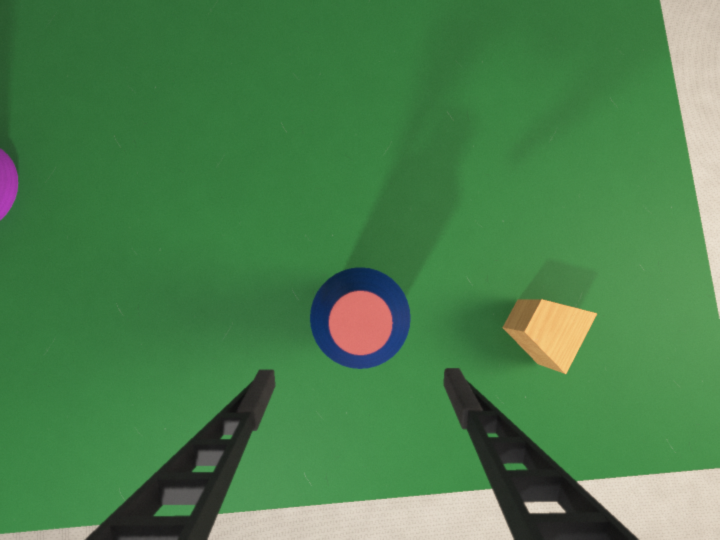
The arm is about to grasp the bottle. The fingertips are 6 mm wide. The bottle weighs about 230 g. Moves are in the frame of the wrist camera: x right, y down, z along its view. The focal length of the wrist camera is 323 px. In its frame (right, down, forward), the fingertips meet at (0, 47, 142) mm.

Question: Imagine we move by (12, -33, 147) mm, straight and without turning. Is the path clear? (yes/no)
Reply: no
